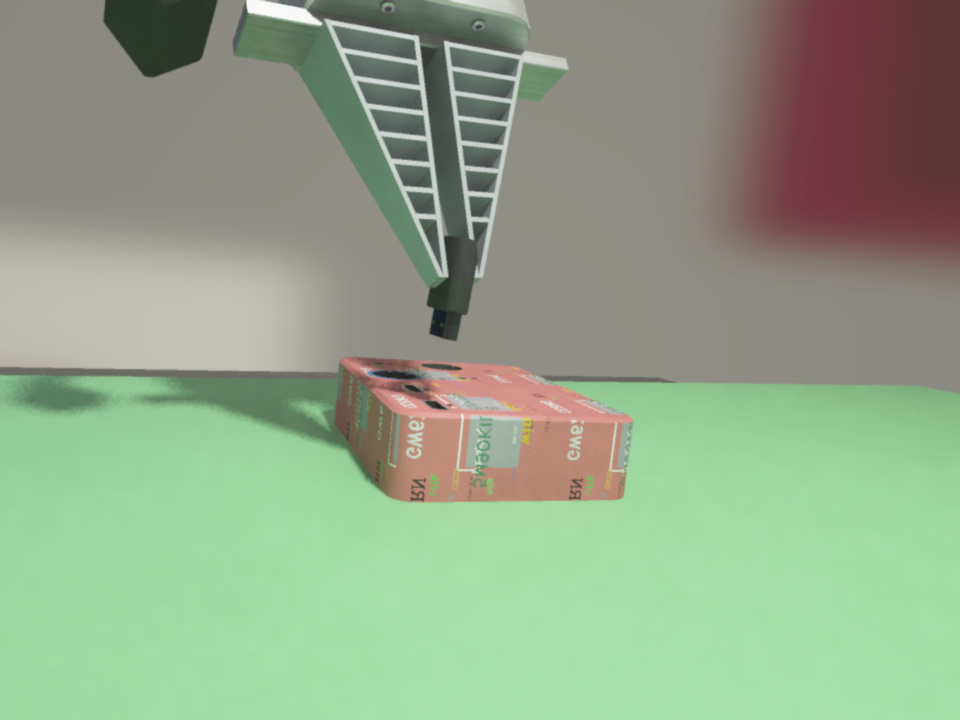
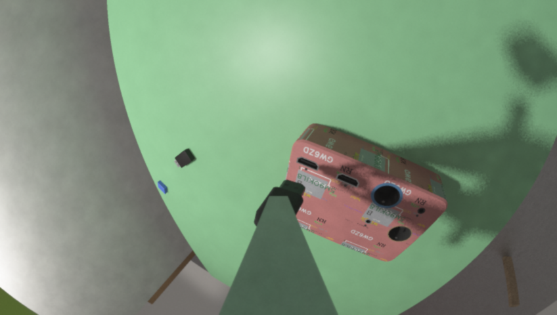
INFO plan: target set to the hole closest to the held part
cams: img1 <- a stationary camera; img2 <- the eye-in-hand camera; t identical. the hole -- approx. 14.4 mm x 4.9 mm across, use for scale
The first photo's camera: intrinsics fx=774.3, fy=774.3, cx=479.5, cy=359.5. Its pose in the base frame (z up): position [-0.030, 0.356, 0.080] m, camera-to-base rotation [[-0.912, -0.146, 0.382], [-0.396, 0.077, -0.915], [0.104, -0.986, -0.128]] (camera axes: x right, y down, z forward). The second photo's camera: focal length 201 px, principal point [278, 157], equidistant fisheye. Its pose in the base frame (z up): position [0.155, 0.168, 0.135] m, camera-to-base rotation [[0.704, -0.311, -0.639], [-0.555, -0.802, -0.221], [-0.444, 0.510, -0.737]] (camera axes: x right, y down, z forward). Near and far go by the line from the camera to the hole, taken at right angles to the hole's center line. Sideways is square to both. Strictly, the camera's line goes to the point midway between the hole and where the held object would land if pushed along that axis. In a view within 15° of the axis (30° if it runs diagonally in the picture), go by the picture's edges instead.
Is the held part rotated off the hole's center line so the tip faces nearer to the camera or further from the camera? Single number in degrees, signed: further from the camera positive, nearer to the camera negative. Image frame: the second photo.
-5.3
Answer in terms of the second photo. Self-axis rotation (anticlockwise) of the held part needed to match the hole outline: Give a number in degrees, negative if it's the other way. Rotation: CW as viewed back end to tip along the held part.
-10.4
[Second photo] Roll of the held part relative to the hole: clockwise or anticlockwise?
anticlockwise
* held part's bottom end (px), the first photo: [441, 337]
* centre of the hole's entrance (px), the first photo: [434, 405]
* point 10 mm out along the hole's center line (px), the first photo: [437, 376]
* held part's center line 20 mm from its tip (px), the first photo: [452, 278]
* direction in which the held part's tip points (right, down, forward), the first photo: [-0.19, 0.98, 0.10]
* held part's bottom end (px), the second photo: [294, 184]
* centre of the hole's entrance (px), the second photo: [307, 163]
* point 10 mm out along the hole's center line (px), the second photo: [302, 171]
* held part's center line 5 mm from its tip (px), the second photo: [291, 189]
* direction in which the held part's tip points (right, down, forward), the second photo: [0.46, -0.58, 0.67]
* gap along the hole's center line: 23 mm
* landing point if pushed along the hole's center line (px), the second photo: [307, 163]
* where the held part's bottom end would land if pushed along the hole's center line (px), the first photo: [434, 405]
